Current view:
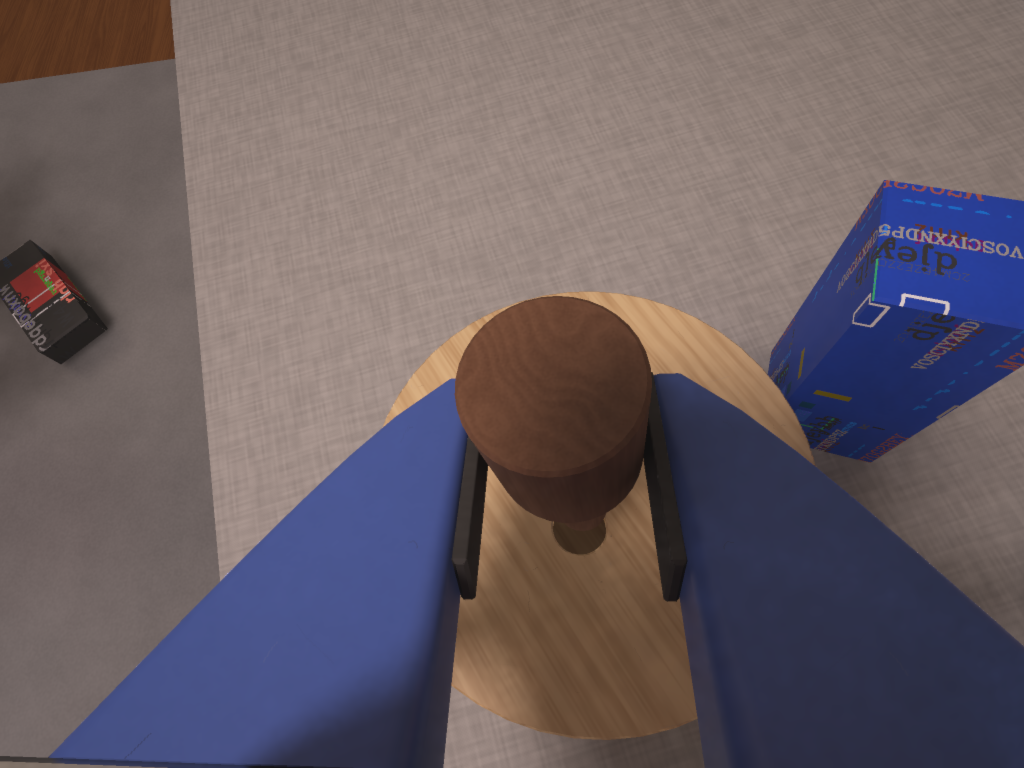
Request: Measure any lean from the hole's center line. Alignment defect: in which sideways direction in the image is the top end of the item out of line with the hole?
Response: Left
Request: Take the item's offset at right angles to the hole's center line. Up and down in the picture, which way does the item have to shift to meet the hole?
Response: Down
